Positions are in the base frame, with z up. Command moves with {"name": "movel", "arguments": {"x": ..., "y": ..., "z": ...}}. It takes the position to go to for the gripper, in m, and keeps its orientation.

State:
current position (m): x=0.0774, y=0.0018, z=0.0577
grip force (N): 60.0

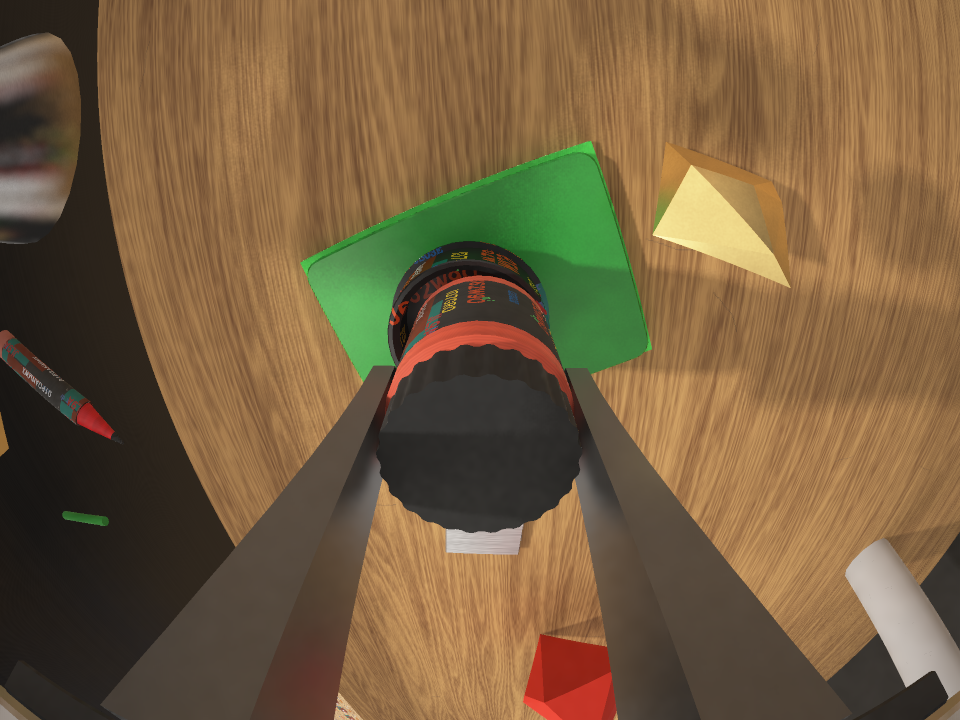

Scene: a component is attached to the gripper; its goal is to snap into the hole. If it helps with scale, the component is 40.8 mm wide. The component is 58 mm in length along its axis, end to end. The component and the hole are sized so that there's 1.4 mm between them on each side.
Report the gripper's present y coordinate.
0.0018
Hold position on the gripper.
{"name": "movel", "arguments": {"x": 0.0774, "y": 0.0018, "z": 0.0577}}
